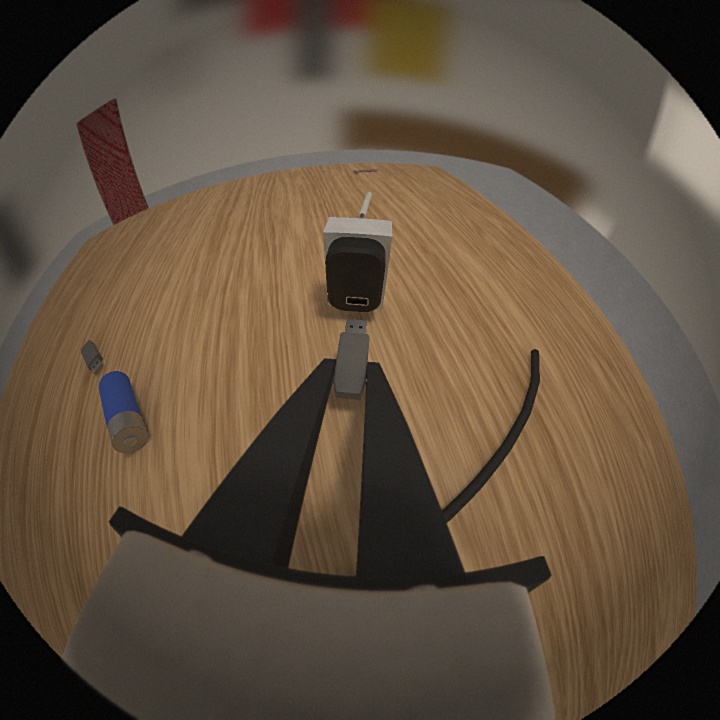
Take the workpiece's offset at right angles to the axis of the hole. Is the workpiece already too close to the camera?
No
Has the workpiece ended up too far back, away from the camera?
Yes
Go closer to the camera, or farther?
Closer.
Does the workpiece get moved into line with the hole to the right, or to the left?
left
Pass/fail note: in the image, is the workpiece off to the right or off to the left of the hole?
Off to the right
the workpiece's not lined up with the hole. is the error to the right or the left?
to the right
